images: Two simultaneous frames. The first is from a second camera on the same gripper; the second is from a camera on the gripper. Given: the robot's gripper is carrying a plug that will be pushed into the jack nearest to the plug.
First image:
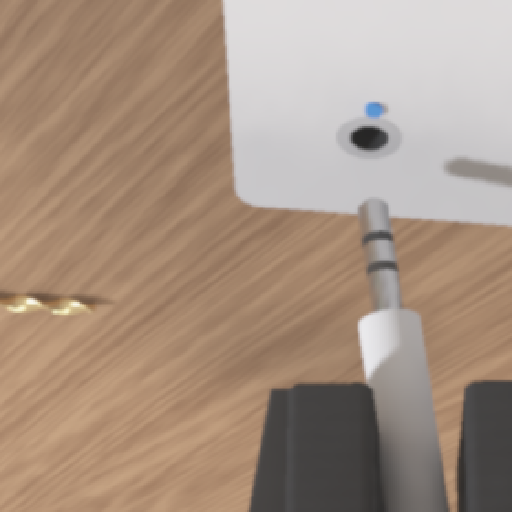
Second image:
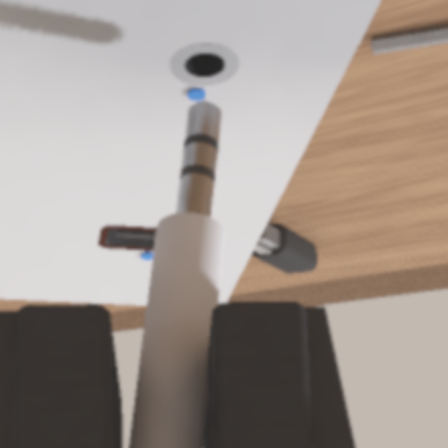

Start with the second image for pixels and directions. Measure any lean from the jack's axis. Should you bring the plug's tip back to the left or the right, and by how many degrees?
The left, 7°
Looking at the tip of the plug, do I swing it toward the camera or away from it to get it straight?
Toward
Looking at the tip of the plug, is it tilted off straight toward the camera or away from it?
Away
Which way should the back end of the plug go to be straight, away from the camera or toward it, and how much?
Away from the camera, 4 degrees.
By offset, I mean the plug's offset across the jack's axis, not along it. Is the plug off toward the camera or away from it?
toward
